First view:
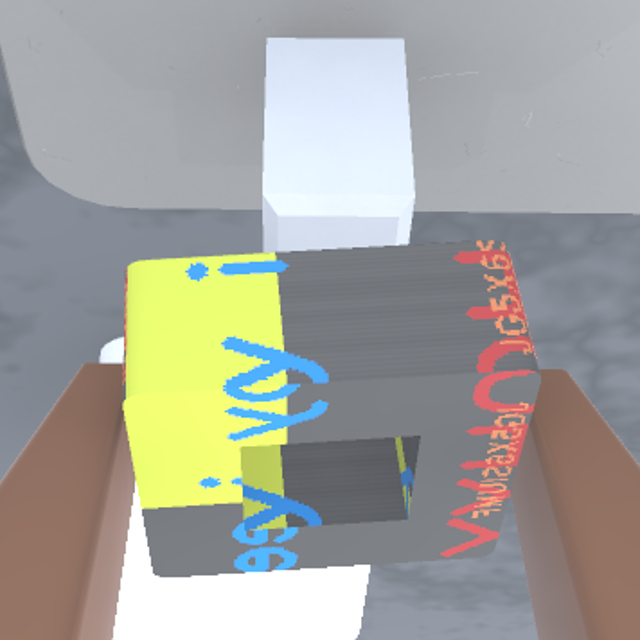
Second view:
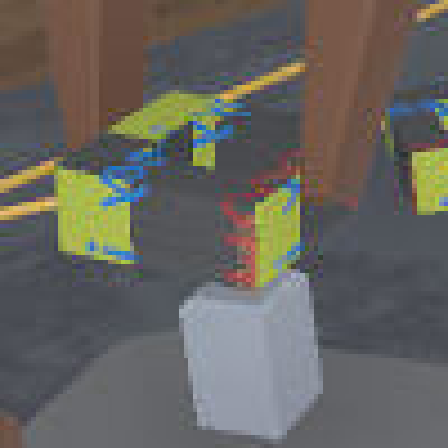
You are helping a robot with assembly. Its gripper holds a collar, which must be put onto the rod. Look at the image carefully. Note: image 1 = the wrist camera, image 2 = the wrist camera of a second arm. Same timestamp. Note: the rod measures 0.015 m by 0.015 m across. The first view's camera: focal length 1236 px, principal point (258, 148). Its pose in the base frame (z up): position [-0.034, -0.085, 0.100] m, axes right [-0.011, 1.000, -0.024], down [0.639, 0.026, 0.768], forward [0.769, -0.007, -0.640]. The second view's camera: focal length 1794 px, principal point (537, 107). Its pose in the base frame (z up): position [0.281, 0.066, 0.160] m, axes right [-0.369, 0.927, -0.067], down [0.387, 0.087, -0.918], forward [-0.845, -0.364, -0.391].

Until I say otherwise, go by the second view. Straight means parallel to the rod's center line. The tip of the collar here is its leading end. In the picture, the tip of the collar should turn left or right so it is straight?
right

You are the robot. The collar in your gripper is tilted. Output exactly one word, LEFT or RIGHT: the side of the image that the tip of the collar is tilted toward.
LEFT

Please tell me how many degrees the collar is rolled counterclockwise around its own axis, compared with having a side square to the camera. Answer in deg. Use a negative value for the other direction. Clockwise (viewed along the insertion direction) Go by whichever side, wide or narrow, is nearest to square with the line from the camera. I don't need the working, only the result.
-31

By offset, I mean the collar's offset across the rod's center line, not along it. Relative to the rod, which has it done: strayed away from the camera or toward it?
toward

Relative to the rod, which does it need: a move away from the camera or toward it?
away

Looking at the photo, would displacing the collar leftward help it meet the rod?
No

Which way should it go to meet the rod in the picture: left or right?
Right
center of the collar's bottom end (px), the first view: (314, 356)
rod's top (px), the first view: (336, 251)
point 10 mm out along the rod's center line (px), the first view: (337, 335)
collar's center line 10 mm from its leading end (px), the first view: (324, 447)
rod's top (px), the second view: (242, 283)
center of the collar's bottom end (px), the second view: (213, 226)
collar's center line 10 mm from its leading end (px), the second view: (211, 167)
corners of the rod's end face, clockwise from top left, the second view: (190, 296), (228, 261), (293, 269), (258, 305)
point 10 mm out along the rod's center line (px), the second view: (234, 226)
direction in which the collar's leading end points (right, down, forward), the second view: [-0.04, 0.93, 0.37]
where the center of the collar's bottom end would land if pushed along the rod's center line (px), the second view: (222, 288)
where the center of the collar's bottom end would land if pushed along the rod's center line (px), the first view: (313, 264)
